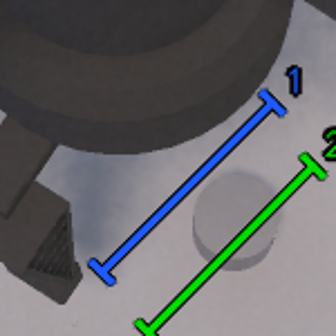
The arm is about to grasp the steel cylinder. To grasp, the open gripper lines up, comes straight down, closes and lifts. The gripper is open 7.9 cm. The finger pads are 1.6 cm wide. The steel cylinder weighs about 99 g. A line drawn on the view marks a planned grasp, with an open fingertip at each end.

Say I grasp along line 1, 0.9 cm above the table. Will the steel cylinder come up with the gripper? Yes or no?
No
